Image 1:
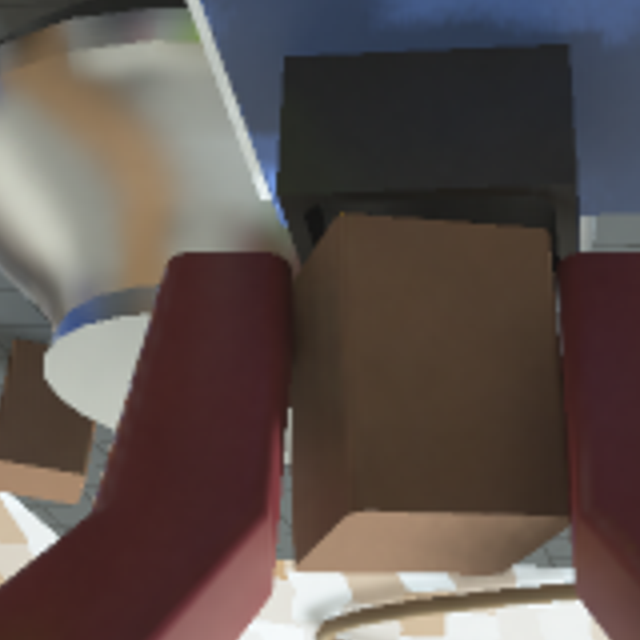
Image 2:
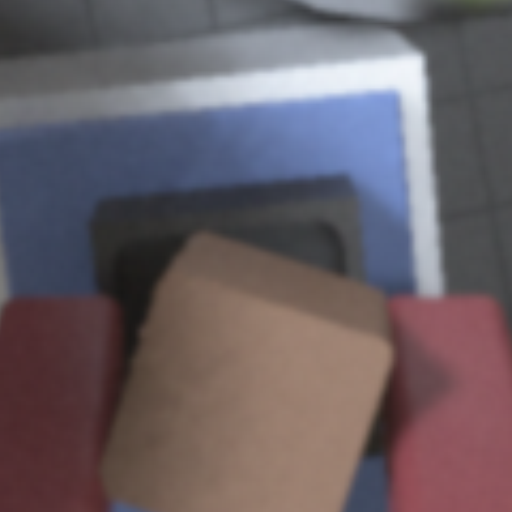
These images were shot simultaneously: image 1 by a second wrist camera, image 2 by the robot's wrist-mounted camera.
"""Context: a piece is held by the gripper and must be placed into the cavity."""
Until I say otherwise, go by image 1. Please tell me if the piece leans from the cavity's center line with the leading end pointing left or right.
Left
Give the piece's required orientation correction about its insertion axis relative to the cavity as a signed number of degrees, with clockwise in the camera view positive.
-24°
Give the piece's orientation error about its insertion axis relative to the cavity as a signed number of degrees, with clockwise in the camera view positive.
24°
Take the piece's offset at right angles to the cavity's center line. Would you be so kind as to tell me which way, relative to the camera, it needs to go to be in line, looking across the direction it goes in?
Away from the camera
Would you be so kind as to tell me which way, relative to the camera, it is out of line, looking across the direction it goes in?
Toward the camera
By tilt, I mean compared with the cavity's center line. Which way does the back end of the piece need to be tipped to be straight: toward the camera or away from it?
The back end needs to be tipped toward the camera.
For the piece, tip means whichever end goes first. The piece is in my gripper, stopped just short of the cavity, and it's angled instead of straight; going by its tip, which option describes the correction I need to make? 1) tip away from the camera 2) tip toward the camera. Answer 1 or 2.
1
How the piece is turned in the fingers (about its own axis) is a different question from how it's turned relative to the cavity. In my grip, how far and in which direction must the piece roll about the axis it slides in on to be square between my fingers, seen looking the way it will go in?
18° counterclockwise
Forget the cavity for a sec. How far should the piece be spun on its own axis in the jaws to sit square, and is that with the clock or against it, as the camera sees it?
18 degrees against the clock
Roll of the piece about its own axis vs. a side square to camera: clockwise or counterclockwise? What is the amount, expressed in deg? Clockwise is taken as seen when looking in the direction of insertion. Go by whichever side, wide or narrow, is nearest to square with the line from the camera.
Clockwise, 19 deg
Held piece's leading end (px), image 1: (413, 264)
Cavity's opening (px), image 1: (438, 256)
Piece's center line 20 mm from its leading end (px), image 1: (429, 515)
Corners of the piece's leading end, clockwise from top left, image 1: (338, 212), (554, 228), (480, 309), (282, 297)
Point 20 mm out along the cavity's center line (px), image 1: (435, 499)
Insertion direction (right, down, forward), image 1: [0.01, -0.86, 0.50]
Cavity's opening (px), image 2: (237, 342)
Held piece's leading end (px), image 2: (260, 358)
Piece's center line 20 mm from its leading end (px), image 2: (245, 412)
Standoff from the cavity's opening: 1.2 mm
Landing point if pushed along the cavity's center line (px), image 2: (260, 354)
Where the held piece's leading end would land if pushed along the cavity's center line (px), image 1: (414, 250)
